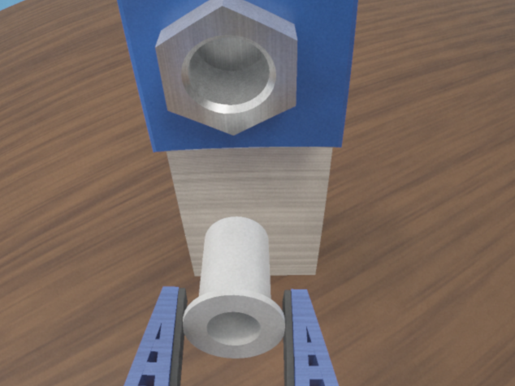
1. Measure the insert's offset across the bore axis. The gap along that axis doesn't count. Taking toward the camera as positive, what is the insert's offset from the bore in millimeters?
-42.2 mm
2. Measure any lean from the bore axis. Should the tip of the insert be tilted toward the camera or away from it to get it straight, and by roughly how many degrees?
Toward the camera, 10°
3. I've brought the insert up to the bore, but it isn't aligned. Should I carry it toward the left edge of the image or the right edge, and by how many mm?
The left edge, 4.2 mm
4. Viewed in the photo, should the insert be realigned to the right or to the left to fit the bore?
Left
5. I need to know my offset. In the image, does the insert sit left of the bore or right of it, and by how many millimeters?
Right of it, 4.2 mm
